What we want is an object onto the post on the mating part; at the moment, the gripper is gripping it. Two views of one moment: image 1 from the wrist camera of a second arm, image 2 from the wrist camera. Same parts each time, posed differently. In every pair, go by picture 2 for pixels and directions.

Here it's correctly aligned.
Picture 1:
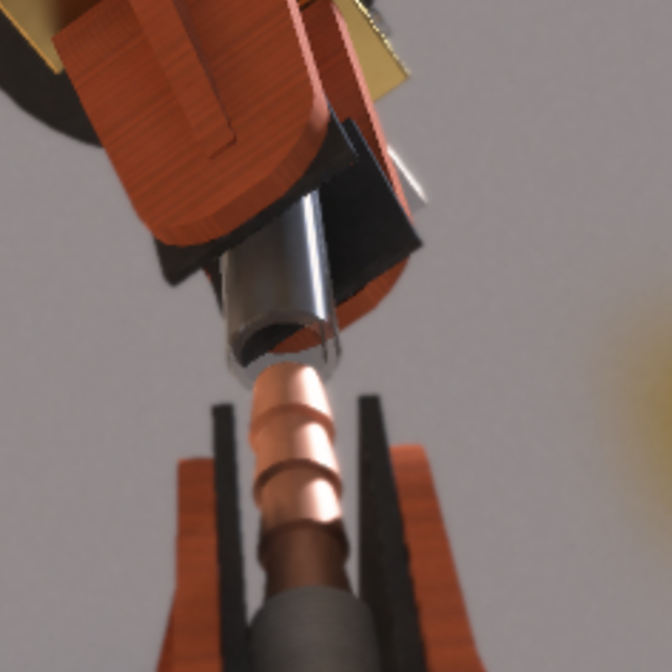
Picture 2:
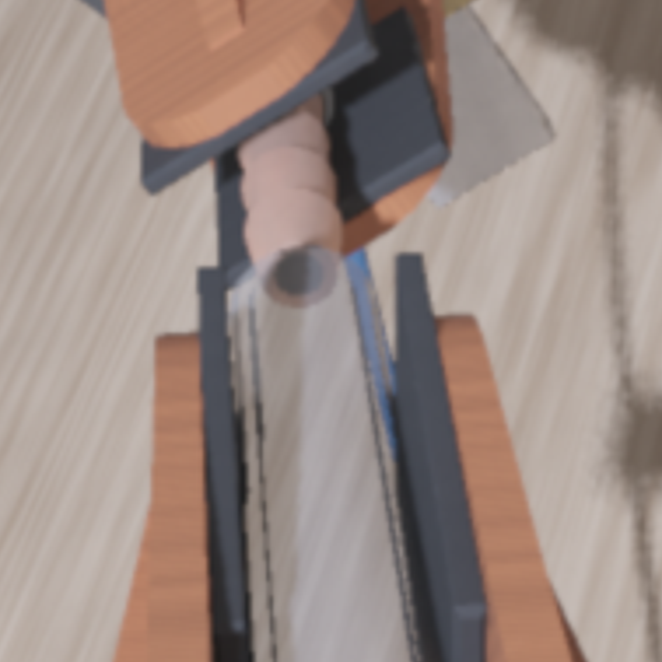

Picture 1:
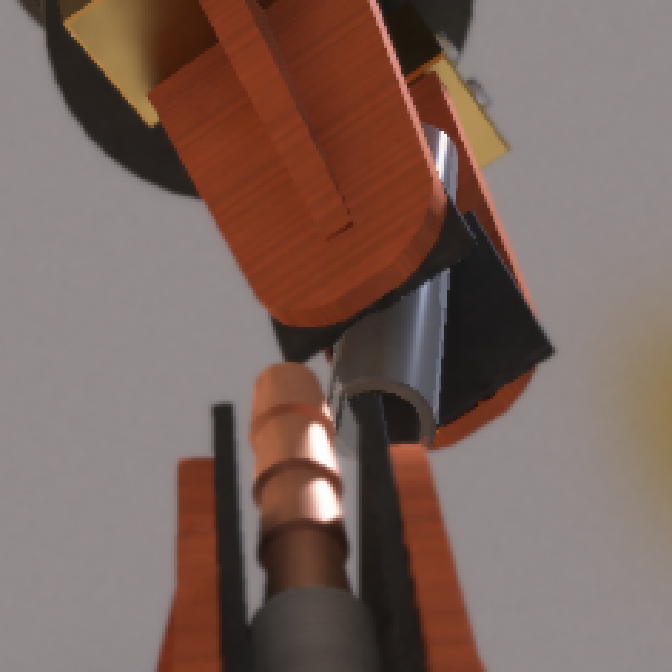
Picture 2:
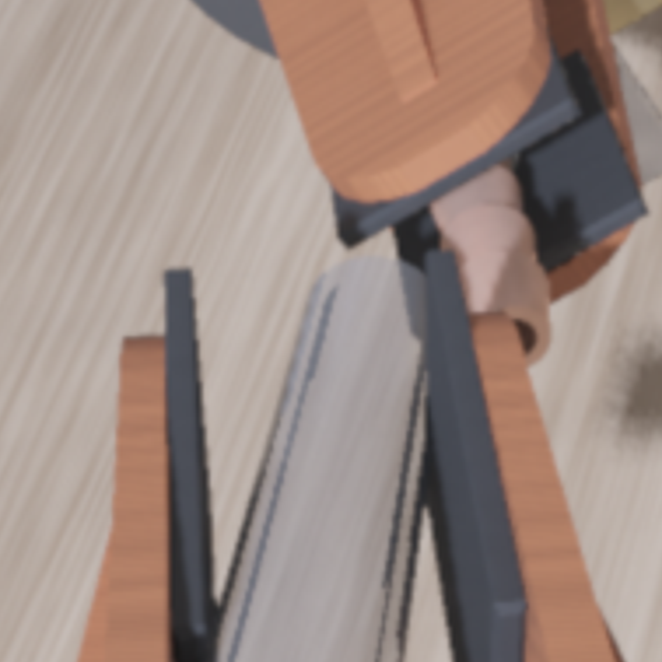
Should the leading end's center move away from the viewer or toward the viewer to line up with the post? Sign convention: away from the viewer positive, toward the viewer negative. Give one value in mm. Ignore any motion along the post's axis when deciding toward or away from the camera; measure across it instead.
5

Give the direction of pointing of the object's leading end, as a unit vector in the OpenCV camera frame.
[0.15, -0.34, 0.93]

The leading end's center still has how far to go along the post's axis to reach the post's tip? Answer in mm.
1 mm

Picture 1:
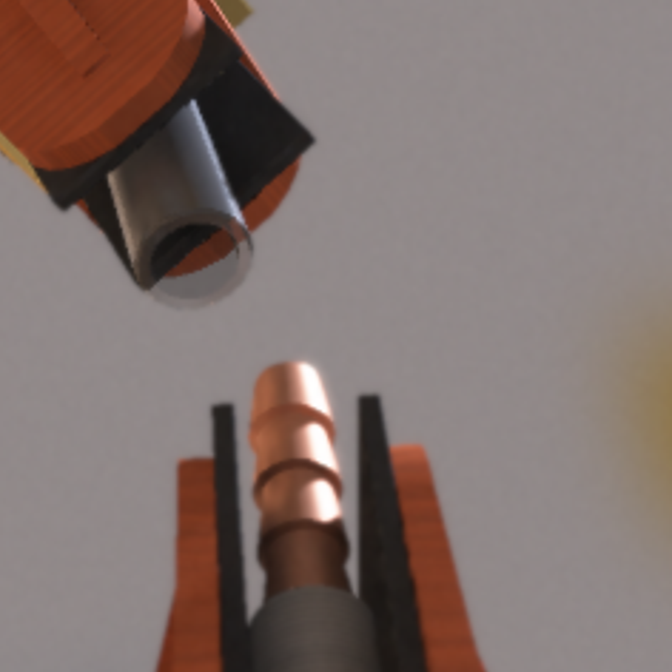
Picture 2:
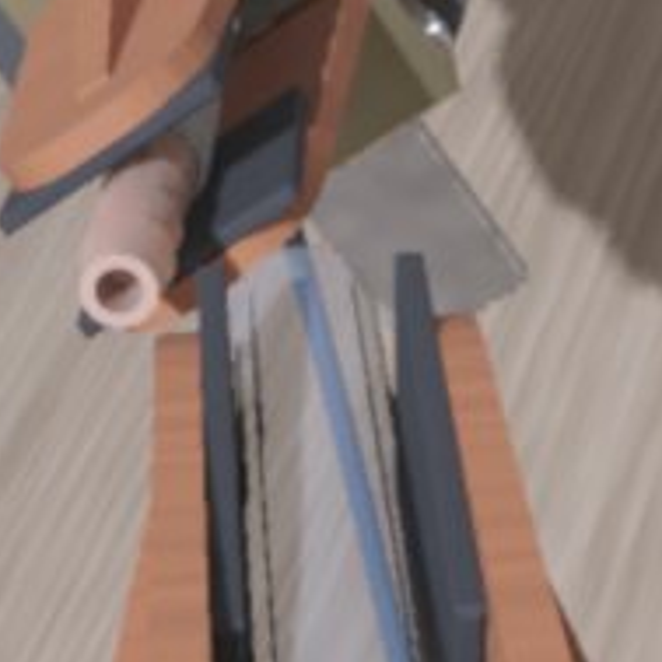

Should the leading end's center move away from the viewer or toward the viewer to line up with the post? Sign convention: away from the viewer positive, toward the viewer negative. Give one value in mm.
3

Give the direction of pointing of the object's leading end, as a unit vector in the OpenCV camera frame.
[-0.05, -0.43, 0.90]

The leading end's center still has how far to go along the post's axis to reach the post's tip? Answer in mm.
3 mm
